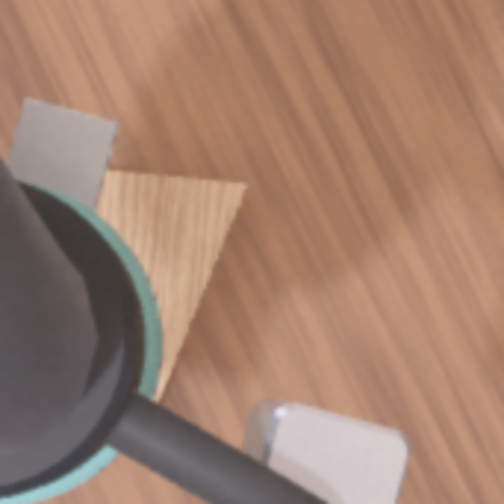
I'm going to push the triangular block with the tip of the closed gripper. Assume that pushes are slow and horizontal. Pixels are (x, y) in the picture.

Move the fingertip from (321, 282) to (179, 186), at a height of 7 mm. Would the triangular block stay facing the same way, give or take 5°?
No.
